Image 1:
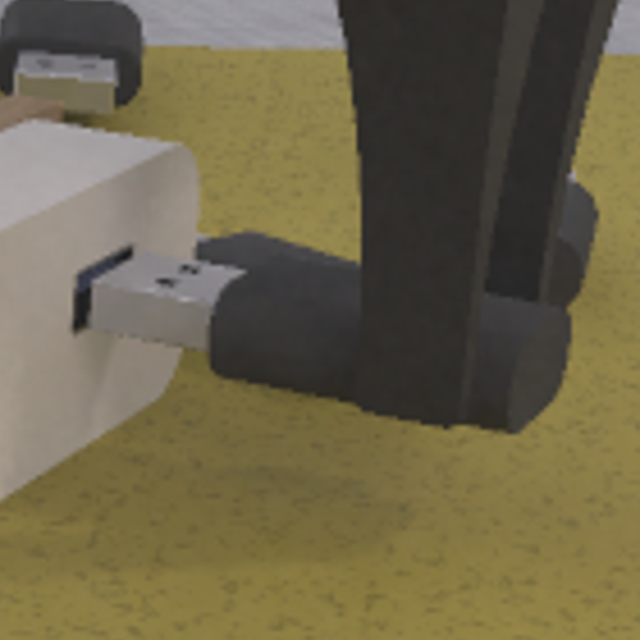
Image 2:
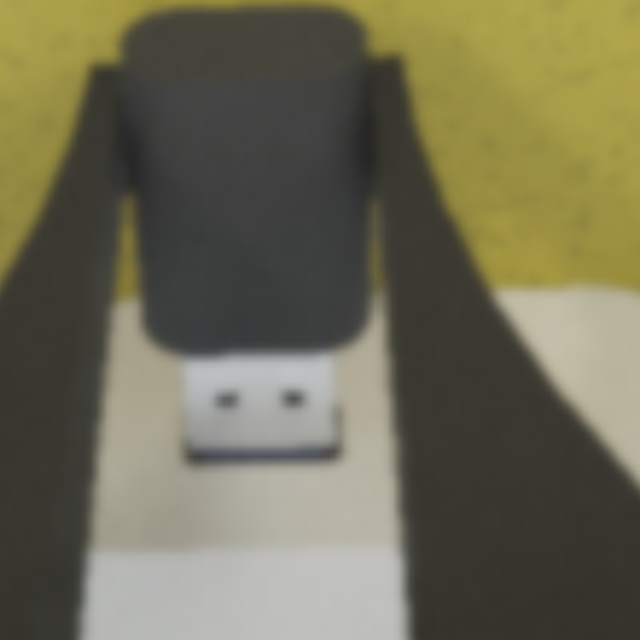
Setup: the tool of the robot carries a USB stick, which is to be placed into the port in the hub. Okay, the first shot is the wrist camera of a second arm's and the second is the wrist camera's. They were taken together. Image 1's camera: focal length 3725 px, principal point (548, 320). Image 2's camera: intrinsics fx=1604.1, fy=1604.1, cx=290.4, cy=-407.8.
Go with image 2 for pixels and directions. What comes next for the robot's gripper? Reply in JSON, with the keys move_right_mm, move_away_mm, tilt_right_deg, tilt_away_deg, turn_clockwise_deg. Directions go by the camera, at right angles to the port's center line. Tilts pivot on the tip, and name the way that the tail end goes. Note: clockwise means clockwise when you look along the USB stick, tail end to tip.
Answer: {"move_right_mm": 0.0, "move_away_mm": 0.1, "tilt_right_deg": 0, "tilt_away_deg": 0, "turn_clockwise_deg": 0}
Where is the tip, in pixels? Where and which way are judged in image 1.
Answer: (115, 289)
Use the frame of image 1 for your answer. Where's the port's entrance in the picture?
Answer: (103, 288)
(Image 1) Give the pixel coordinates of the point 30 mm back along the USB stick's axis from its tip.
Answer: (440, 351)
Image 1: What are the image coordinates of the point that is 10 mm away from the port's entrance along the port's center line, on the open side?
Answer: (210, 308)
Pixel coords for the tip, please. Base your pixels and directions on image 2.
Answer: (262, 425)
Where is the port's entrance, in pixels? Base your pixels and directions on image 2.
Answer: (263, 434)
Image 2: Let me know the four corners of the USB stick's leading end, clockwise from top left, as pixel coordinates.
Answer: (190, 404), (334, 400), (336, 447), (188, 451)
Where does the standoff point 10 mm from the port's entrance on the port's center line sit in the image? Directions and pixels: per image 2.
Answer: (259, 345)
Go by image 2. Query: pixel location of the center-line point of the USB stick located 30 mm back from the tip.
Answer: (248, 137)
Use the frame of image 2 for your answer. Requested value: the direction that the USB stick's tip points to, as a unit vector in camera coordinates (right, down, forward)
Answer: [0.03, 0.92, 0.39]
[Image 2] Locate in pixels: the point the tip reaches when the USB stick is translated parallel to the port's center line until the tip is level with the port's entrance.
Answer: (263, 435)
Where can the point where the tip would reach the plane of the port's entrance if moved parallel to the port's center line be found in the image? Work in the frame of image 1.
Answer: (103, 287)
